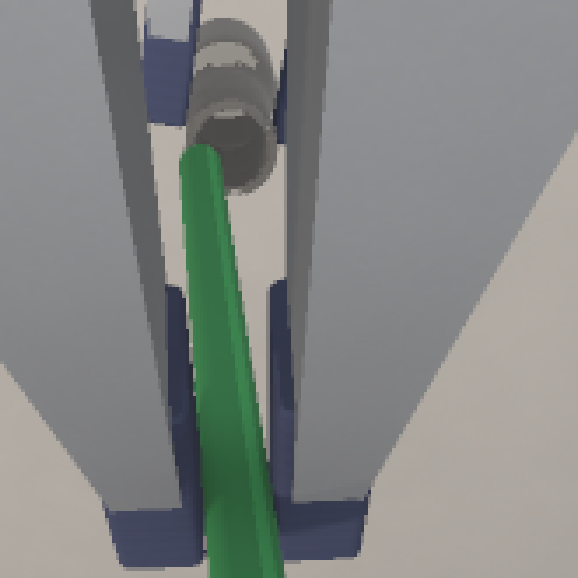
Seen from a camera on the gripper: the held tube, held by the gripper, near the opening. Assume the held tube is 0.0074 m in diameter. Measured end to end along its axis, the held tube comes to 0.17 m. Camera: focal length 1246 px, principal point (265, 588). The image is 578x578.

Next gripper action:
Tilt the held tube's tail end 2 degrees left and 5 degrees up in the image, pivoting on its tip. Shift the held tube 5.7 mm right. Then slide it straight in.

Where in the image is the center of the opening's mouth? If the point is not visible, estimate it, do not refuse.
(231, 149)

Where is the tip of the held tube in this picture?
(200, 165)

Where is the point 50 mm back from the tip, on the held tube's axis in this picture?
(213, 283)

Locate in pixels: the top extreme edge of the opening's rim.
(230, 110)

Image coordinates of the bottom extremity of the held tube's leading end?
(200, 186)

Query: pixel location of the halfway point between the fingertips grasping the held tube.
(237, 507)

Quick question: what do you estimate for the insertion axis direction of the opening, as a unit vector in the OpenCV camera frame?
[-0.04, -0.53, 0.85]

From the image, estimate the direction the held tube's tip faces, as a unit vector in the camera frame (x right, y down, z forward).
[-0.08, -0.60, 0.79]

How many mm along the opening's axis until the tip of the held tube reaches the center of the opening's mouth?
Can't tell exactly from nearly end-on: roughly 0 to 21 mm. A look from the side would settle it.

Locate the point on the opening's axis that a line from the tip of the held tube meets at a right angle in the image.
(232, 163)

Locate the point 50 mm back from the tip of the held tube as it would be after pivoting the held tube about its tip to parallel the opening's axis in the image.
(199, 253)

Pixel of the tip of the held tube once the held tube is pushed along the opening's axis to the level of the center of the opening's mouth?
(200, 150)
